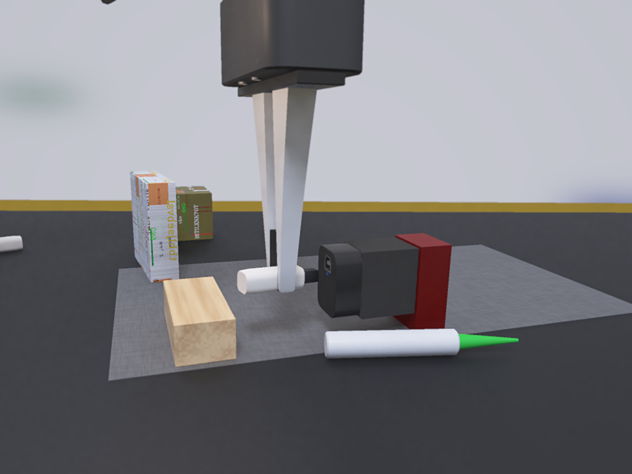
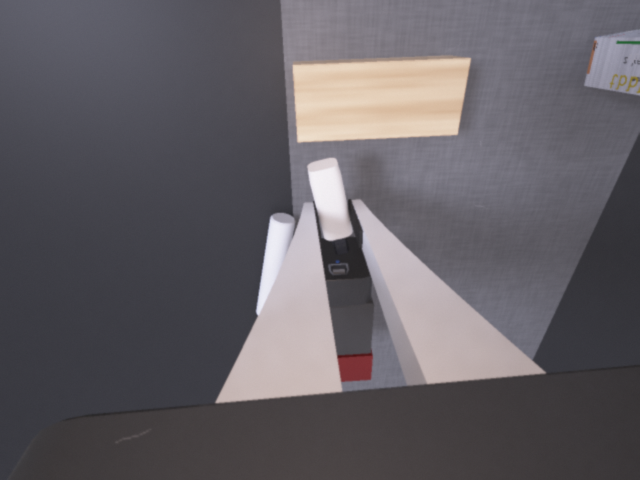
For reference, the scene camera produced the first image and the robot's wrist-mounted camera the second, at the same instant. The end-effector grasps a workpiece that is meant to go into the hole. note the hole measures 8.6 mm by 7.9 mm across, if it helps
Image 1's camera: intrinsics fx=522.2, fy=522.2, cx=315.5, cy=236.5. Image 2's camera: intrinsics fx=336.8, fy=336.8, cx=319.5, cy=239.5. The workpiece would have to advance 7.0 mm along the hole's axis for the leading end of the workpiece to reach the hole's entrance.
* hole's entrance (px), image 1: (327, 263)
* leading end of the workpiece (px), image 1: (315, 274)
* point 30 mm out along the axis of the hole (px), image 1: (281, 267)
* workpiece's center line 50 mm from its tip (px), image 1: (241, 282)
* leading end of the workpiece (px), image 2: (342, 250)
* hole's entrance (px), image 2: (338, 269)
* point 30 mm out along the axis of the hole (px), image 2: (338, 219)
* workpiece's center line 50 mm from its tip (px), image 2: (322, 164)
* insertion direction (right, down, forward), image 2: [0.03, 0.85, 0.52]
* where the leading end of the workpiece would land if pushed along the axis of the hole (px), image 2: (341, 261)
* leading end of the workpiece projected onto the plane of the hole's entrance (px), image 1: (326, 273)
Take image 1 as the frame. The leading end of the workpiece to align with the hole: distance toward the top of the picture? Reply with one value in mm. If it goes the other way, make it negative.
6
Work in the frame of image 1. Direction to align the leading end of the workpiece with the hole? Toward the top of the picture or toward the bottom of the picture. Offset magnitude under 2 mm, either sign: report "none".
up
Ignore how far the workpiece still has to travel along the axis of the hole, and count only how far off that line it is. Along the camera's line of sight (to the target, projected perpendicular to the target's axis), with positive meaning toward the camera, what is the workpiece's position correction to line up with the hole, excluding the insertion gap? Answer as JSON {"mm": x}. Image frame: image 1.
{"mm": 5}
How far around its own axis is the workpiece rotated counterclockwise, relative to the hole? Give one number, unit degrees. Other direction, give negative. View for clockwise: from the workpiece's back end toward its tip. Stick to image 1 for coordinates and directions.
1.4
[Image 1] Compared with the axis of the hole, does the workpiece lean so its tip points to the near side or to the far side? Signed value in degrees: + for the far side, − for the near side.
11.3
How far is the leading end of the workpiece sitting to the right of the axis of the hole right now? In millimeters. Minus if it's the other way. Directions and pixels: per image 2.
2
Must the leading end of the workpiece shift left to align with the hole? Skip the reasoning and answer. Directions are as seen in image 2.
yes
